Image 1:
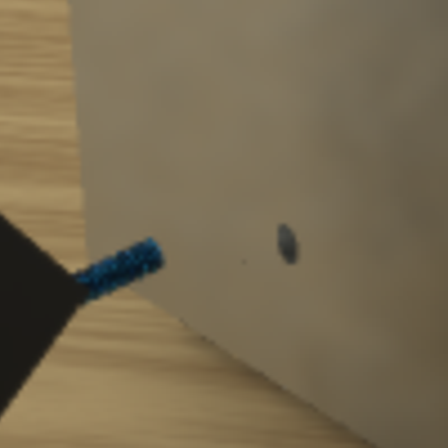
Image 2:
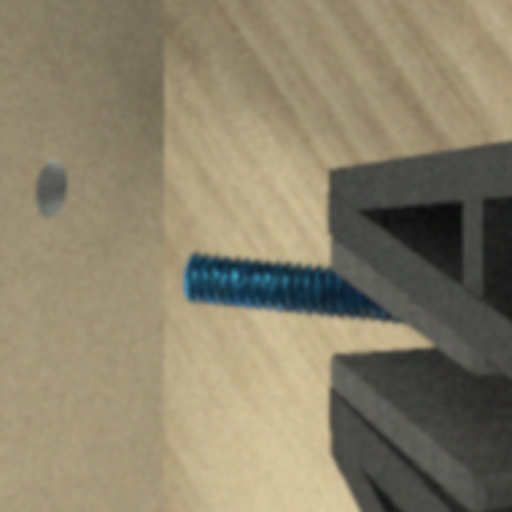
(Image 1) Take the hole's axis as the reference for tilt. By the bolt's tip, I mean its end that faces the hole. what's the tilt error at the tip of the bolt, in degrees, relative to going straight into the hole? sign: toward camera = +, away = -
+5°
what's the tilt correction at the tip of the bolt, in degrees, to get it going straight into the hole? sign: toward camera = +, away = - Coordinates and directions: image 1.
-5°
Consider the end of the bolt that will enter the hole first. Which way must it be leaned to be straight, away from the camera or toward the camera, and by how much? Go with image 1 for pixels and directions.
Away from the camera, 5°
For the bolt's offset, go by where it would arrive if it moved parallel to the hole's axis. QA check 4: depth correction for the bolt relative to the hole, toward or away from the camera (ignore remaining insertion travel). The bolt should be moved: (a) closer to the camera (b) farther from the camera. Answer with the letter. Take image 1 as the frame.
a
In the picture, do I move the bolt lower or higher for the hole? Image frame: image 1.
Move it lower in the picture.
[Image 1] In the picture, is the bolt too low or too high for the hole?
It's too high in the picture.
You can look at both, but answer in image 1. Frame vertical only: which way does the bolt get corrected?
Toward the bottom
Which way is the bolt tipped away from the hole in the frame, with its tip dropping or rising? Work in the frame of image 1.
rising
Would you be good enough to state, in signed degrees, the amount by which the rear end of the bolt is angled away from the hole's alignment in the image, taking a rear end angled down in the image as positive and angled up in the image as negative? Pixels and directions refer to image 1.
+9°
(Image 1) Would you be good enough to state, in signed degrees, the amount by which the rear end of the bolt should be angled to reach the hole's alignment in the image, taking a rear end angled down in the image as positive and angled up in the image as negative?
-9°
